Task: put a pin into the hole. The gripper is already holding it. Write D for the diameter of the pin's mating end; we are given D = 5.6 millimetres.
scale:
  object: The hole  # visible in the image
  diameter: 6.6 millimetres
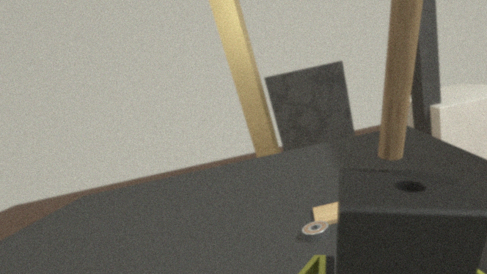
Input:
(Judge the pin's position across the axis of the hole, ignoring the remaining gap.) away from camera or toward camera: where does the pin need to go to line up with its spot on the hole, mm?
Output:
toward camera, 9 mm
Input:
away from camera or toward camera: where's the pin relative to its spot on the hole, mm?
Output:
away from camera, 9 mm
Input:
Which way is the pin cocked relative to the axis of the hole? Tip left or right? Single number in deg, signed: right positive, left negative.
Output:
-0.6
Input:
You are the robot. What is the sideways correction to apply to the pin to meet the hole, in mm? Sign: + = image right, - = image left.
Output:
+5 mm
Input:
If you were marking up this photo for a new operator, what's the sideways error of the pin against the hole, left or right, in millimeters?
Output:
Left, 5 mm
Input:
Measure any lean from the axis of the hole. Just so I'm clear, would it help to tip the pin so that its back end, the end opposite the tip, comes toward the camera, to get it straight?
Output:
No
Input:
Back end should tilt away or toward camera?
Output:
away
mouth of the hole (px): (410, 186)
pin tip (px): (390, 155)
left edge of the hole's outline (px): (394, 184)
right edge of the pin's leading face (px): (402, 156)
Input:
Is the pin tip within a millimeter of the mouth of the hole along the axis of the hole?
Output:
no
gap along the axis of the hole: 4 mm
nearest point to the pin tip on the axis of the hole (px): (412, 169)
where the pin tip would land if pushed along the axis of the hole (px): (388, 170)
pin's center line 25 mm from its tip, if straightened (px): (402, 31)
